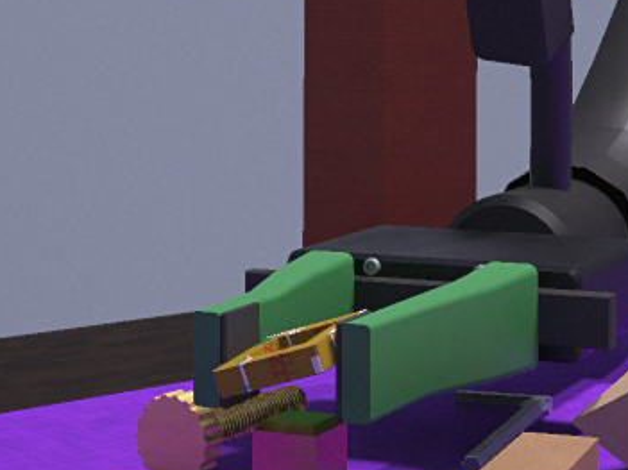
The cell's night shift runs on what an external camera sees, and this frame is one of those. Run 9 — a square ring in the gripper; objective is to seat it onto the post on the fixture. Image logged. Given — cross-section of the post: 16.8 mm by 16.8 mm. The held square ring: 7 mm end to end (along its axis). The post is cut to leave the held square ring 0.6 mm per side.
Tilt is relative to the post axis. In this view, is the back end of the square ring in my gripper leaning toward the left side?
Yes
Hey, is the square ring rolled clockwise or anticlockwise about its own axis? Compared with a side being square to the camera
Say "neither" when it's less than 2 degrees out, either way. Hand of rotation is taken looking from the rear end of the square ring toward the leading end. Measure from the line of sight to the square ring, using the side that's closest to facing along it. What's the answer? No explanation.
Clockwise
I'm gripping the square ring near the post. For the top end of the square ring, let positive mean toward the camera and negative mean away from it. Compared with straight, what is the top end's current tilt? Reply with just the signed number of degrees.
-2
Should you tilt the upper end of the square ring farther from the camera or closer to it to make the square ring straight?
closer
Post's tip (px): [300, 417]
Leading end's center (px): [299, 367]
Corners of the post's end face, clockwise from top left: [264, 420], [289, 409], [336, 414], [312, 425]
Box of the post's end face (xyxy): [264, 409, 336, 425]
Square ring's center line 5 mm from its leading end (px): [293, 347]
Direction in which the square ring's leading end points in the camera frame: [0.32, 0.95, -0.04]
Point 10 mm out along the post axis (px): [300, 375]
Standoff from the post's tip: 1.20 cm
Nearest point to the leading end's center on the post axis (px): [300, 366]
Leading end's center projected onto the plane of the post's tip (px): [299, 417]
